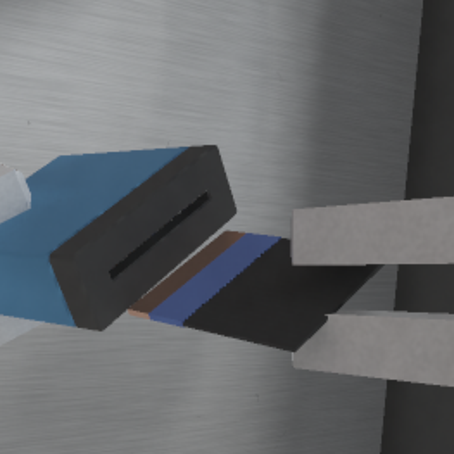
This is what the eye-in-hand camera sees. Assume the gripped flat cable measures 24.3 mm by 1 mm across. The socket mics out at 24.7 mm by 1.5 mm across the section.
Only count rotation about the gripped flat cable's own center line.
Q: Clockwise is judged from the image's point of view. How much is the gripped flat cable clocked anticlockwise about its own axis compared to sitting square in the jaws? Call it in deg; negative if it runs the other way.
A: 29
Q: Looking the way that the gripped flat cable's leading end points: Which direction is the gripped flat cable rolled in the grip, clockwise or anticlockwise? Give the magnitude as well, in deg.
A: 29° anticlockwise
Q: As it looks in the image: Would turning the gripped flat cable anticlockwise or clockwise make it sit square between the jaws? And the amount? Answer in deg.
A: 29° clockwise
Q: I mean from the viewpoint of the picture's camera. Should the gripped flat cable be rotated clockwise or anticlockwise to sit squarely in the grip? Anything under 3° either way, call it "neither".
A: Clockwise
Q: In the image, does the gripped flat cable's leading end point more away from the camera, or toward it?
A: Away
